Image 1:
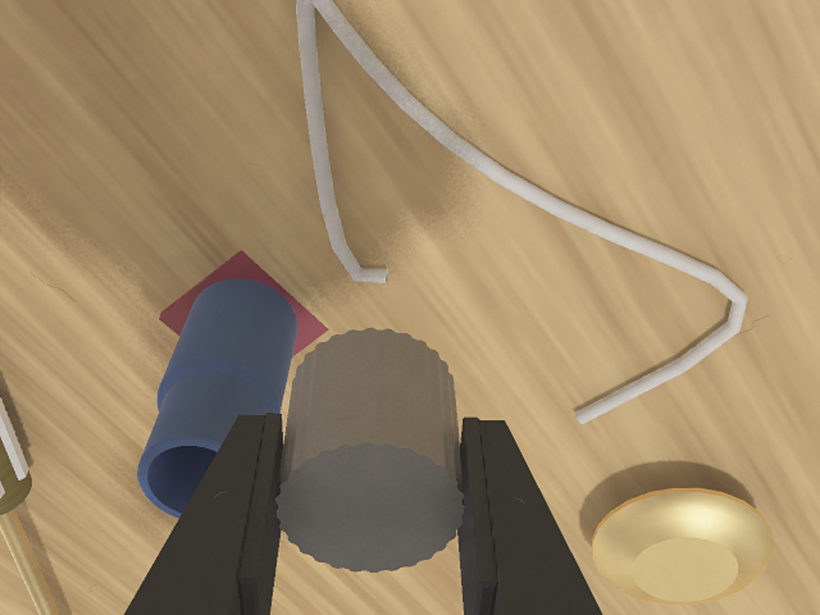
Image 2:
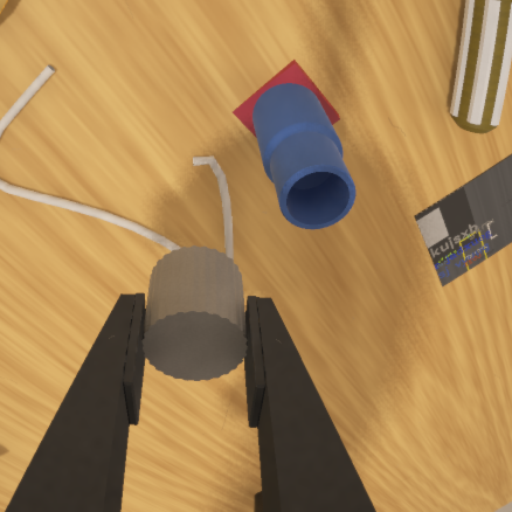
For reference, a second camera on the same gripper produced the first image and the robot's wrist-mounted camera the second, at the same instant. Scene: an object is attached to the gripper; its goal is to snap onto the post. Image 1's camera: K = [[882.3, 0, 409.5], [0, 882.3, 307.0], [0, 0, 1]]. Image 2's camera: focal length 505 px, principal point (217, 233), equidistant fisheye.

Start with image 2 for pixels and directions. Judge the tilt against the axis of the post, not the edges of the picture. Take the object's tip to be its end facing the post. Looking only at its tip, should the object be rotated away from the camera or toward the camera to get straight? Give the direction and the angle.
Toward the camera, 3°
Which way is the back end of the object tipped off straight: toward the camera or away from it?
The back end is tipped toward the camera.
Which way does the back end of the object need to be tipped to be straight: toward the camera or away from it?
The back end needs to be tipped away from the camera.
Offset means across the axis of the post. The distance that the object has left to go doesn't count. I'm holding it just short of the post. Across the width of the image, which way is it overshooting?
To the left.
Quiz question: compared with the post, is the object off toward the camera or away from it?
Away from it
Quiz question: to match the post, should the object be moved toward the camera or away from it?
Toward it
